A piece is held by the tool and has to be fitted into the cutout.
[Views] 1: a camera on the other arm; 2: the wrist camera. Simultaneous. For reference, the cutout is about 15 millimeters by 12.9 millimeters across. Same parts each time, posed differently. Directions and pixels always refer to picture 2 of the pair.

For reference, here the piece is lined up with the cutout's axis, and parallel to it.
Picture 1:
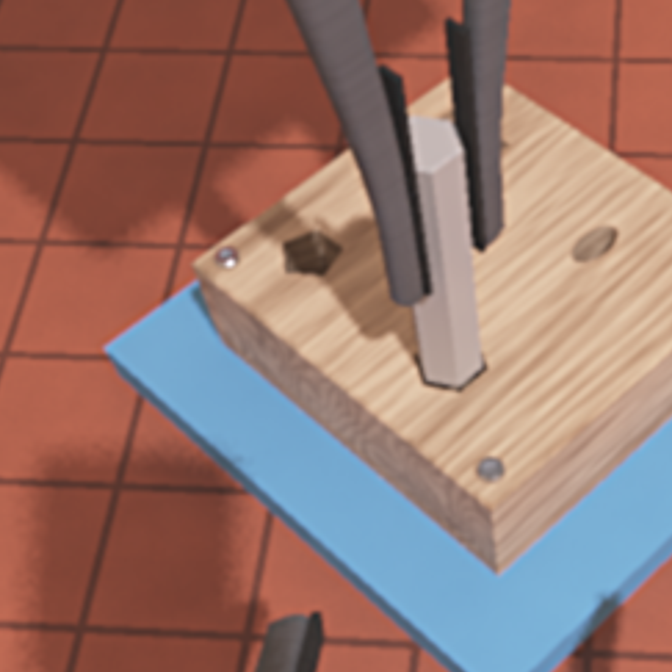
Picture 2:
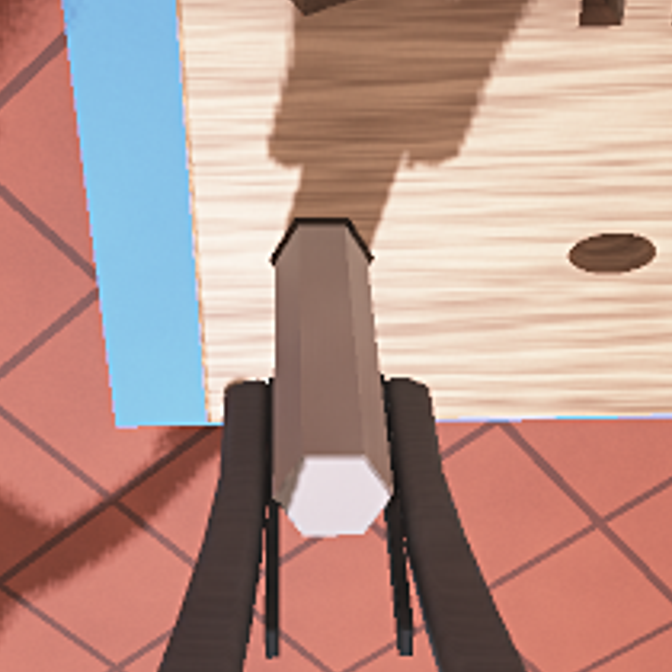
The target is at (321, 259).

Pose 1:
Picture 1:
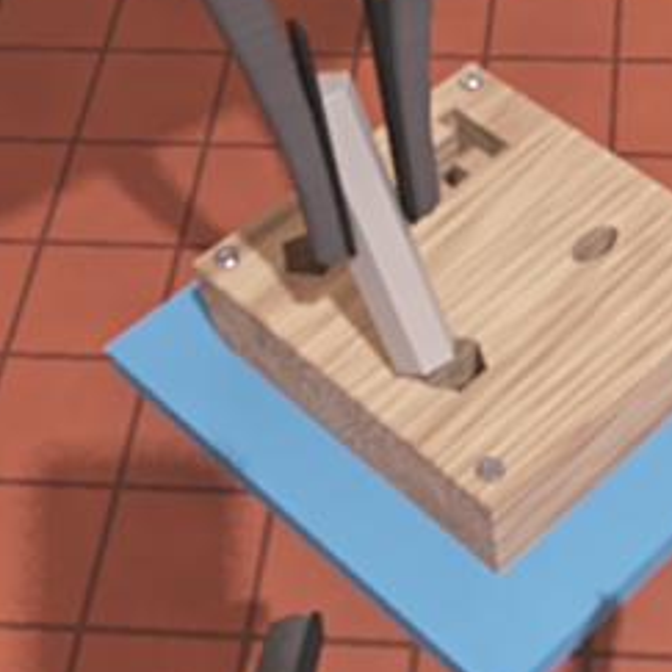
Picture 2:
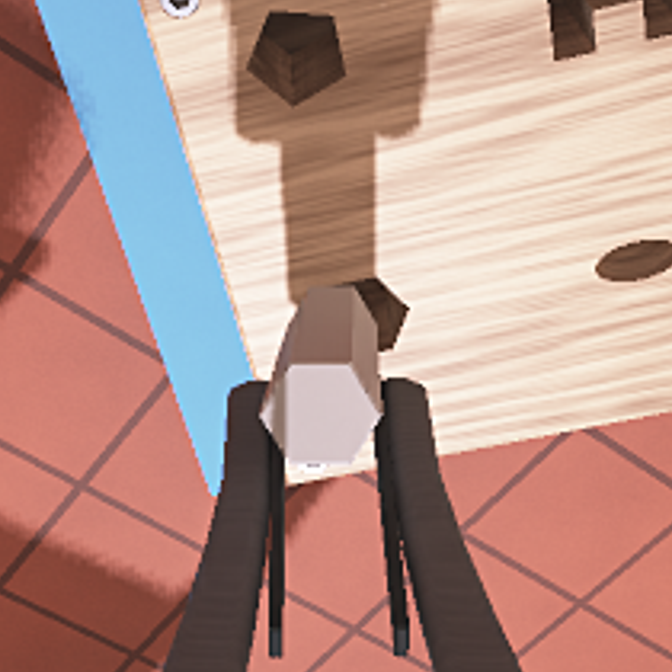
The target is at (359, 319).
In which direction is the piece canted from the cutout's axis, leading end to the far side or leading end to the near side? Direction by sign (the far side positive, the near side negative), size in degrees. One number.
22
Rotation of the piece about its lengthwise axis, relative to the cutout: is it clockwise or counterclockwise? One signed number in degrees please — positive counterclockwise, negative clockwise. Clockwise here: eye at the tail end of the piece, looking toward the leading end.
-12
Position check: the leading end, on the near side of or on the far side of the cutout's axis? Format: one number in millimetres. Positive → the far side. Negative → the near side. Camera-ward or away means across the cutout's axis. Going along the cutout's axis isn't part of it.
-2
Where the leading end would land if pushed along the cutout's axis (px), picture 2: (331, 312)

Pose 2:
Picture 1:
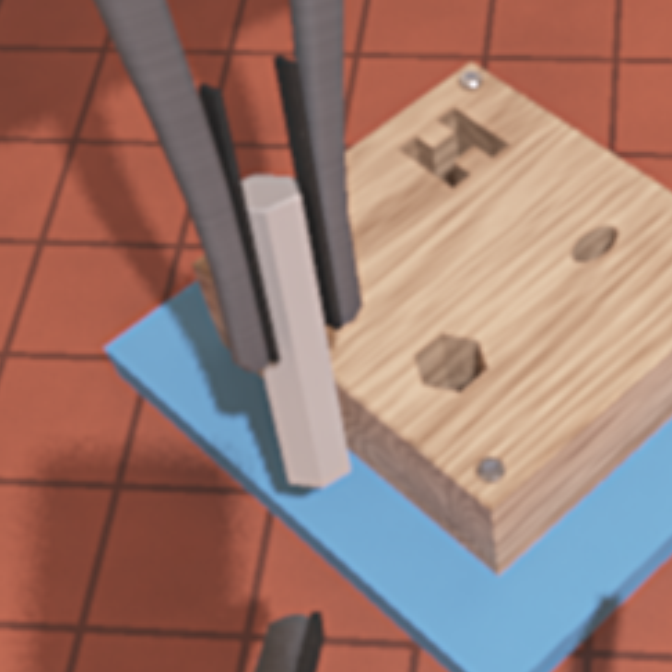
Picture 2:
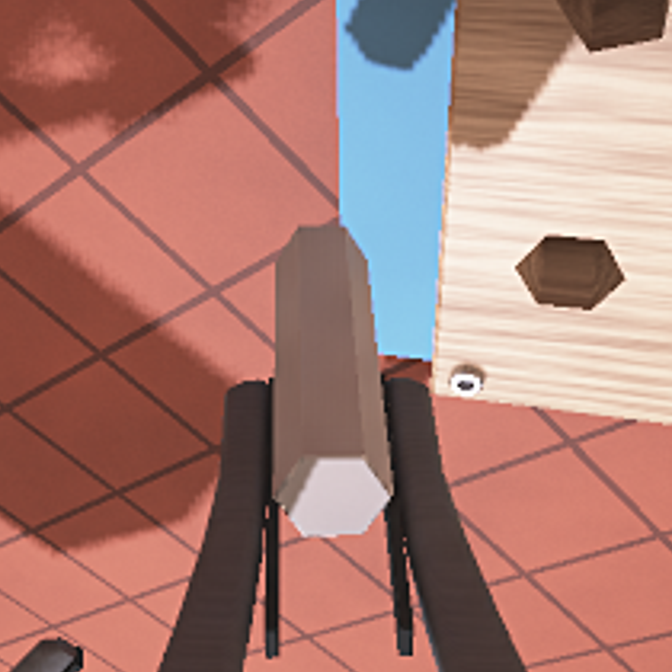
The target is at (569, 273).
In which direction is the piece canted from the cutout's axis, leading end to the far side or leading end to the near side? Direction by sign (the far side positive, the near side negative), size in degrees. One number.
15
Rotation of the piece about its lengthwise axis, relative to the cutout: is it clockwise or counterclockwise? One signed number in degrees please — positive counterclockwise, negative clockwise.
0
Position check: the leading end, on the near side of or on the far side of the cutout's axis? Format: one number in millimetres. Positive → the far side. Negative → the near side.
4
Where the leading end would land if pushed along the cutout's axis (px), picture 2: (324, 250)

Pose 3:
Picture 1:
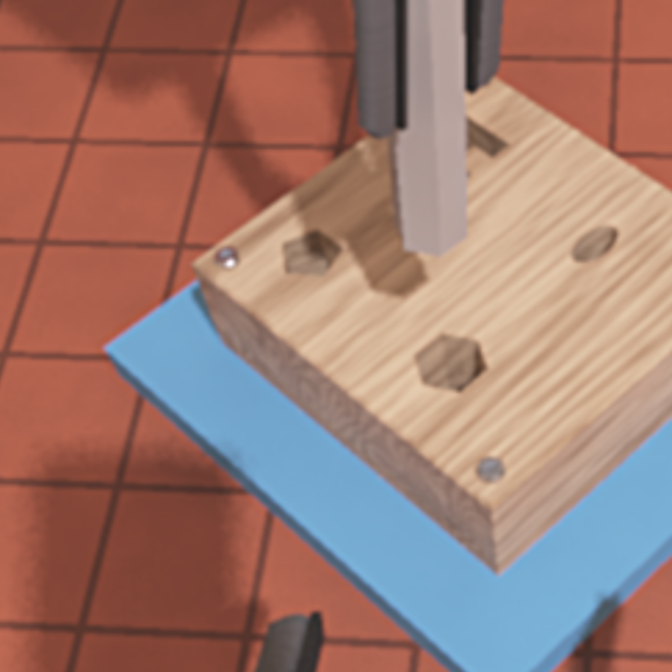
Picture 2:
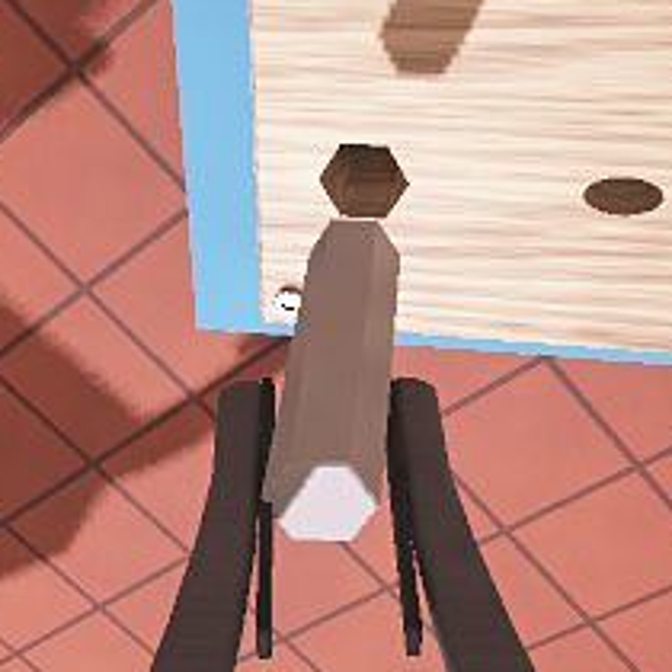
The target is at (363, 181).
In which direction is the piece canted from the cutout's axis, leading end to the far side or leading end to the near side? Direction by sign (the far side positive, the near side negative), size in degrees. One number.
-1
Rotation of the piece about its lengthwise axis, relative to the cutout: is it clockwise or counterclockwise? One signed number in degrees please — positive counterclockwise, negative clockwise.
1
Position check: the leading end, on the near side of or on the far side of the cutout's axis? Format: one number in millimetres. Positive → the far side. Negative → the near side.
-4
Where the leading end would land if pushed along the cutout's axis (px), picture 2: (378, 162)
